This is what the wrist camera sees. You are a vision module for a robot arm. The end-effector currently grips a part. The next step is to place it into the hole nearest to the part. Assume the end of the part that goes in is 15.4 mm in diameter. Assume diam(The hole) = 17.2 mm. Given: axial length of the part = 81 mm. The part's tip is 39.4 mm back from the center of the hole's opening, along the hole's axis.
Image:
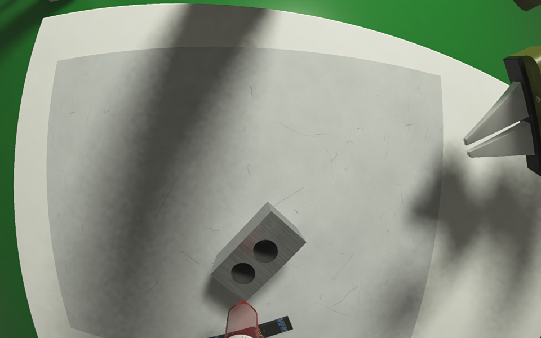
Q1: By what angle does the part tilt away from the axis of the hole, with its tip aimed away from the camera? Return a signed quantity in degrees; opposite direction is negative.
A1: 0

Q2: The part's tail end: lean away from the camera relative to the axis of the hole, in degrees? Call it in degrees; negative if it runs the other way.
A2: 0

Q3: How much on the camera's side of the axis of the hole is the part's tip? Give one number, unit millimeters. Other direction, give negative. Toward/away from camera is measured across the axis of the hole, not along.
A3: 0

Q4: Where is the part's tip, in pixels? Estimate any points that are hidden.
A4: [243, 302]

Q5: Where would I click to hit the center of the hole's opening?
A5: [243, 273]

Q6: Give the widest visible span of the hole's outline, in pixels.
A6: 25 px

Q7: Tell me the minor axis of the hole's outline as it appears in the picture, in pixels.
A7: 22 px

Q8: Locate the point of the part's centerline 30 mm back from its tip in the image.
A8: [241, 334]

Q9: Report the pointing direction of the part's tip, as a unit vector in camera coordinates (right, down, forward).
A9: [-0.07, -0.04, 1.00]

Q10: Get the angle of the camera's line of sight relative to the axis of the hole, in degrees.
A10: 25 degrees

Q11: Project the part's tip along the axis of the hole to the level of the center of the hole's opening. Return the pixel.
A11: [244, 274]

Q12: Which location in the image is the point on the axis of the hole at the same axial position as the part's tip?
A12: [241, 302]
